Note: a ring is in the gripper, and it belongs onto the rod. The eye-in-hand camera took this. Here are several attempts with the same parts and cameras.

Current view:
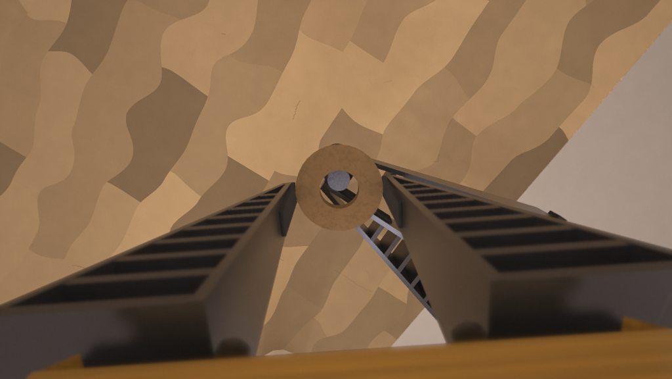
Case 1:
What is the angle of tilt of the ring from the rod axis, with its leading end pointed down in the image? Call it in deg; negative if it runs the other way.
0

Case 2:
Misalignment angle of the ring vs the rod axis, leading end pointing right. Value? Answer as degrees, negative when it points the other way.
0

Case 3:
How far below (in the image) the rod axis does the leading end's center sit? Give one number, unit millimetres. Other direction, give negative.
+3.3

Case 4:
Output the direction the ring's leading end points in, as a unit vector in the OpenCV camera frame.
[-0.01, -0.27, 0.96]

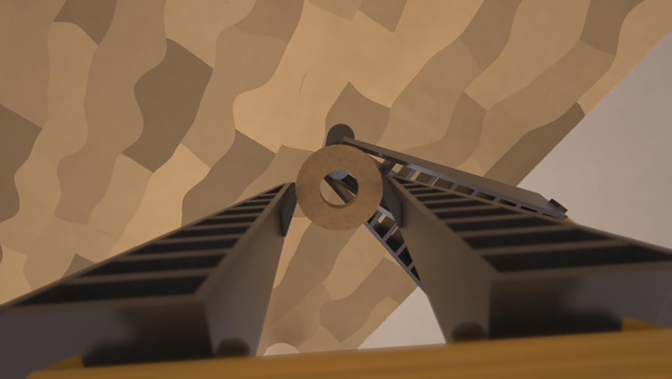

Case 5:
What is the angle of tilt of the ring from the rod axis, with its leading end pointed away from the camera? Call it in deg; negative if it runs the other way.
+7

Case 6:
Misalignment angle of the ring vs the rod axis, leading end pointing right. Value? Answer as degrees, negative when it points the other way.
-2

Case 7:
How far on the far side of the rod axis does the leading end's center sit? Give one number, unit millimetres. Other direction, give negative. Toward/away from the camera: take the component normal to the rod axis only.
+7.3

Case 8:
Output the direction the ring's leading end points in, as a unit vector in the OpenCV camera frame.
[-0.01, -0.27, 0.96]

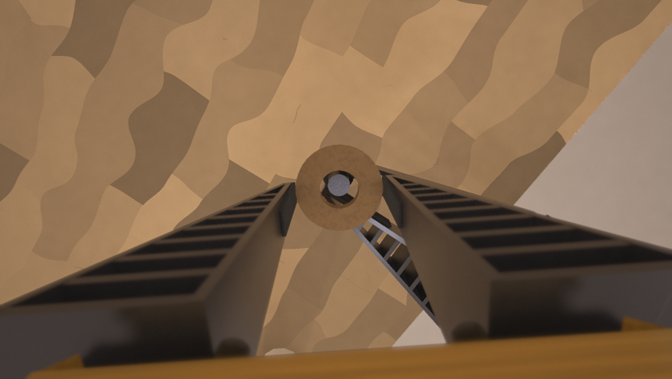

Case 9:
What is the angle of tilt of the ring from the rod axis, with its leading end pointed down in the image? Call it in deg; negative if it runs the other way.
0

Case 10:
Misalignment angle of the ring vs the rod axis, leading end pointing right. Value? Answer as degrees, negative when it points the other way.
0

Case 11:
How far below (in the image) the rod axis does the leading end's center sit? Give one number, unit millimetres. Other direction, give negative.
0.0

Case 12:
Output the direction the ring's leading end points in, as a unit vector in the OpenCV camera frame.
[-0.01, -0.27, 0.96]

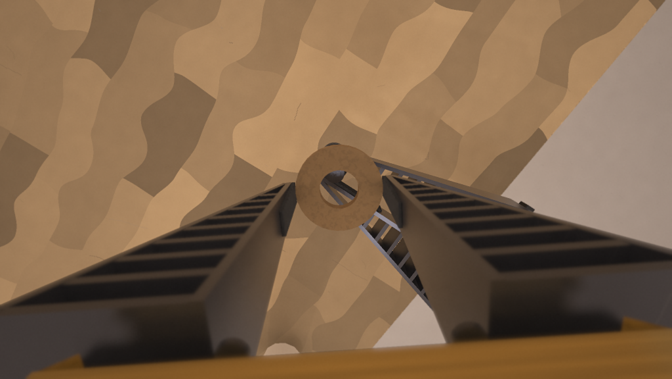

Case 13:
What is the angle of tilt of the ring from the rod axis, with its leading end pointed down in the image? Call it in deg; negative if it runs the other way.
0

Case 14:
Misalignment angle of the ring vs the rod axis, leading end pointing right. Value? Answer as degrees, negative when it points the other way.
0

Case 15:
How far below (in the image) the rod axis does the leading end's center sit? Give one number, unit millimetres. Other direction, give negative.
+0.4

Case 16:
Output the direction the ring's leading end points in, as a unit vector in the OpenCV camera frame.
[-0.01, -0.26, 0.96]
